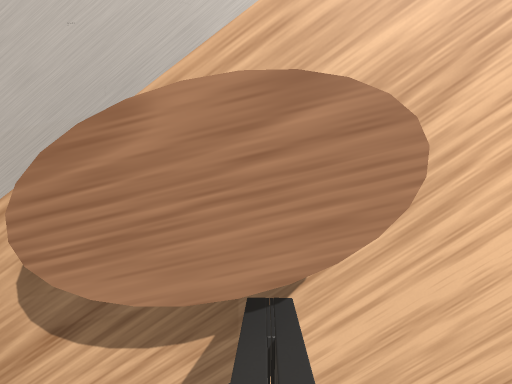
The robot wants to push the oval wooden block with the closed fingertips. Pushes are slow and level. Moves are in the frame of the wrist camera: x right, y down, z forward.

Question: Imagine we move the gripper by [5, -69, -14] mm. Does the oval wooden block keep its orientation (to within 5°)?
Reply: No
